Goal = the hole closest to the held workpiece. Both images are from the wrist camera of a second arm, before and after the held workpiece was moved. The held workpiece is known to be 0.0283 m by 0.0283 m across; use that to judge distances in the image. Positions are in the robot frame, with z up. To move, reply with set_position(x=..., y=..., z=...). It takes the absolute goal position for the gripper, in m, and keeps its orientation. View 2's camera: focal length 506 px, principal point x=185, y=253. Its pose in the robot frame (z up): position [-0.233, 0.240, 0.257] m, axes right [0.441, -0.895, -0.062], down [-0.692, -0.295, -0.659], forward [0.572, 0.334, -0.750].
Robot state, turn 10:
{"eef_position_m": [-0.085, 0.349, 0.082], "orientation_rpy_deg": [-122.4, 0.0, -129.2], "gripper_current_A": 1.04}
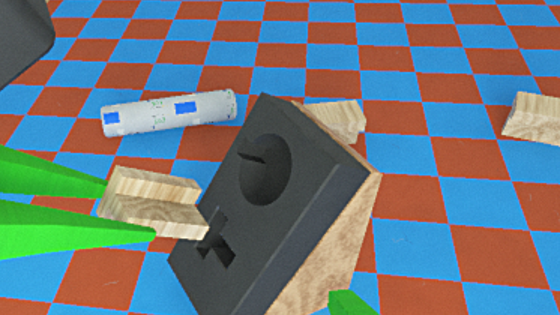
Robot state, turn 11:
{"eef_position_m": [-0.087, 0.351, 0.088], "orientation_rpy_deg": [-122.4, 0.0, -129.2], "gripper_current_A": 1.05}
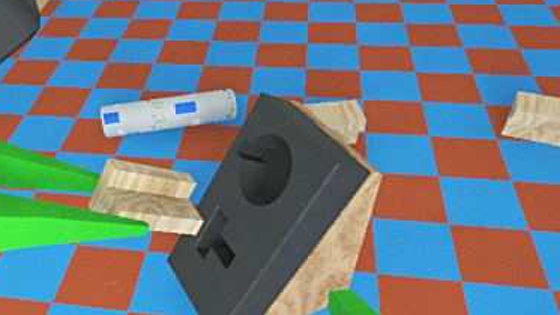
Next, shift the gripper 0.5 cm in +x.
set_position(x=-0.082, y=0.351, z=0.088)
